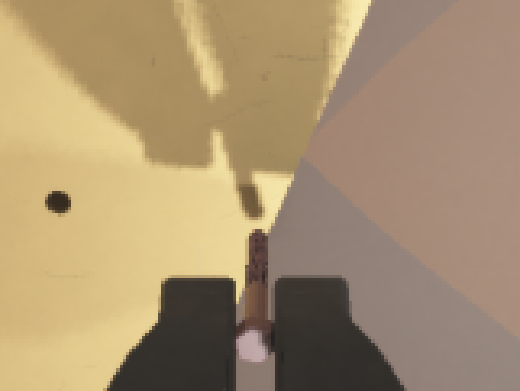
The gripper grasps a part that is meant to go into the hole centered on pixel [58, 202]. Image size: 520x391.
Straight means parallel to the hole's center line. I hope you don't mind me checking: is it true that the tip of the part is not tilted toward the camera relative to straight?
Yes
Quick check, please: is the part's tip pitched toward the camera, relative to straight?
No
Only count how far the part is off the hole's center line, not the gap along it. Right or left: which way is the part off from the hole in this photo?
It's off to the right.
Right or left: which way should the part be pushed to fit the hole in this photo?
It should be pushed to the left.
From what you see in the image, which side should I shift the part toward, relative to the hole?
The left
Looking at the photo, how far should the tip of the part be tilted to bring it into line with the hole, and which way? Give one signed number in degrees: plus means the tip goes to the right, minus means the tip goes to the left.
4°
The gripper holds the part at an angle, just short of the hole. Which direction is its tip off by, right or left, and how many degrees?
Left, 4 degrees
